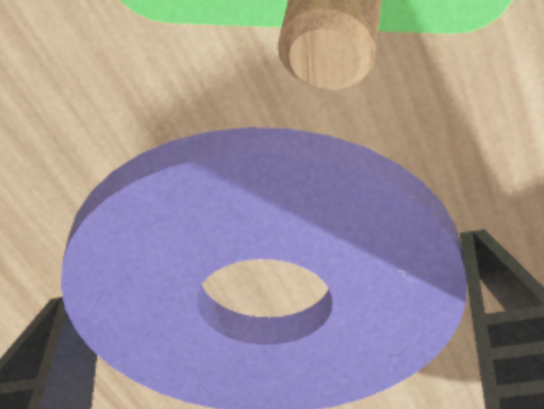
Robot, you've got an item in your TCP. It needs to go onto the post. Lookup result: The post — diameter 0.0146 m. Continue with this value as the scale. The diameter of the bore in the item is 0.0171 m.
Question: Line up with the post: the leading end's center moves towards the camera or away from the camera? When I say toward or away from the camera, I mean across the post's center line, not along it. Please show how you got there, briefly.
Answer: Leading end at (265, 276), post at (324, 59)
Gap along the axis ≈ 36.8 mm
Pushed straight on, it lands at (300, 94)
Its miss has a component of 38.8 px away from the camera
Scale that way ≈ 5.29 px/mm
Offset = 38.8 / 5.29 = 7.3 mm
So: Towards
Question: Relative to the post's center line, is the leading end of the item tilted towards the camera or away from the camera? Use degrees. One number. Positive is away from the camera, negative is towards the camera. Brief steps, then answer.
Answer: If it were straight, the item would be seen about 51° from end-on
It's seen about 49° from end-on
Its back end leans 51 - 49 = 2° towards the camera, so its leading end points away from the camera
So: 2
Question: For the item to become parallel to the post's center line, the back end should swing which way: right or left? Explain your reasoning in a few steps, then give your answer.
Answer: Leading end at (265, 276)
10 mm back along its center line: (263, 338)
If it were straight, that would be at (253, 338)
The difference has a component of 9.8 px right
At about 8.19 px/mm, that's 9.8 / 8.19 = 1.2 mm
Its back end leans asin(1.2 / 10) = 7° that way, so its leading end points left
So: Left
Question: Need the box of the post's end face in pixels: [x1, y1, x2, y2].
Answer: [289, 29, 360, 87]
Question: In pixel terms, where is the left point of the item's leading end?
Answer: (67, 258)
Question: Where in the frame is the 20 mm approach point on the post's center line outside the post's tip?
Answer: (308, 150)
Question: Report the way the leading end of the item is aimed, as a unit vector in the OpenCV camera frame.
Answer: [0.00, -0.75, 0.66]
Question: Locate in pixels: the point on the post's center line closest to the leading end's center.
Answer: (292, 242)
